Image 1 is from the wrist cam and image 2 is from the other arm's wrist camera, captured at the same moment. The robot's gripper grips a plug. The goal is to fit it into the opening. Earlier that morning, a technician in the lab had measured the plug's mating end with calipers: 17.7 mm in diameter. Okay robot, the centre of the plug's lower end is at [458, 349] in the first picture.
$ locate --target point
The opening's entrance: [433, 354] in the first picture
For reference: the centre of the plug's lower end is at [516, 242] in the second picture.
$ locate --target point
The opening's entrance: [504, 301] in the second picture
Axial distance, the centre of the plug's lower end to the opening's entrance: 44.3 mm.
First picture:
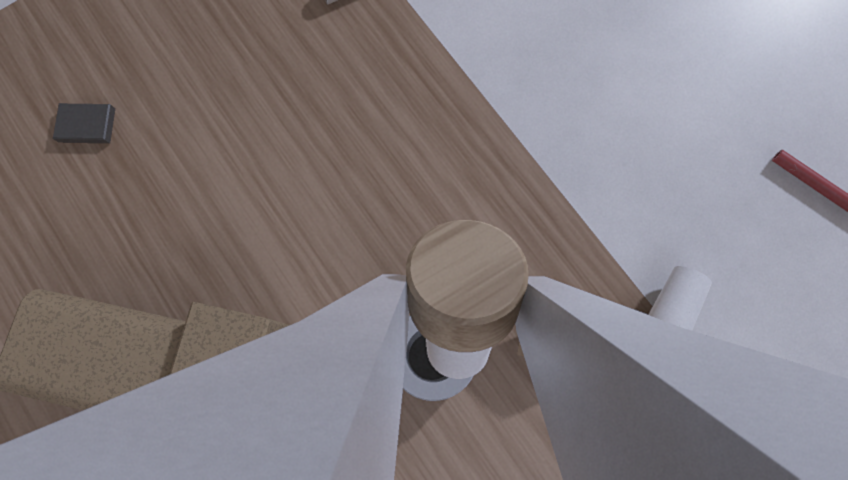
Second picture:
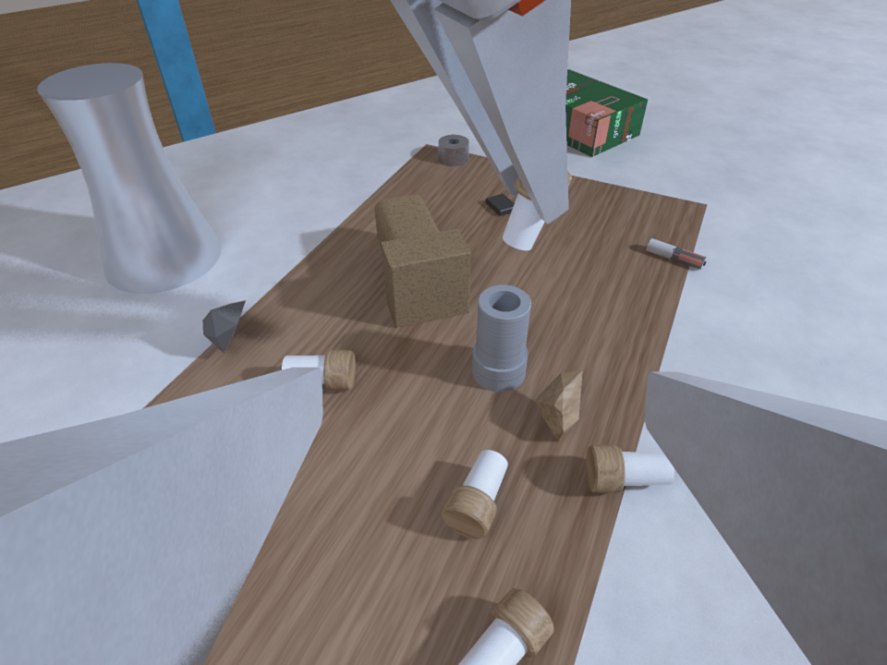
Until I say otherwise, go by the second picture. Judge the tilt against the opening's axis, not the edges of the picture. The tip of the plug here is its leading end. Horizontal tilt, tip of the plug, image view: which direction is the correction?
Right
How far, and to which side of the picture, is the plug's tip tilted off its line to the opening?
17° to the left
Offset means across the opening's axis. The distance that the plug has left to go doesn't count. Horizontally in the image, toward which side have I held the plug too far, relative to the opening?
The right.
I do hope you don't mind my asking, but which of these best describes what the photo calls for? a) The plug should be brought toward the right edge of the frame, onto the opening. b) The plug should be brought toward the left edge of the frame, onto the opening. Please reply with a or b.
b
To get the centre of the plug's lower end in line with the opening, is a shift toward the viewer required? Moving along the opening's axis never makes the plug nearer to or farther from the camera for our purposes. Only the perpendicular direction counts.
No
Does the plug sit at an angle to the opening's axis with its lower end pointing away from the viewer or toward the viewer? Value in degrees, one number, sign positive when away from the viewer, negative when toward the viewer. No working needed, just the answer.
-13
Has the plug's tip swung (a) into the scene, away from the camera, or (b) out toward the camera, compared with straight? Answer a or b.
b
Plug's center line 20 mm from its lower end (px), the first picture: [461, 315]
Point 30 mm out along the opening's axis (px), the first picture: [434, 351]
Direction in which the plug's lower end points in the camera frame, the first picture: [0.00, 0.55, 0.83]
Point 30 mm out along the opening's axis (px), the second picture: [508, 259]
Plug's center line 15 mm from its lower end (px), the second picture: [527, 216]
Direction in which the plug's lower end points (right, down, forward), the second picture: [-0.31, 0.80, 0.52]
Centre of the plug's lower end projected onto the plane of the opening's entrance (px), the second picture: [510, 306]
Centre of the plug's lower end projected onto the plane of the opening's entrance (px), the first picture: [450, 353]
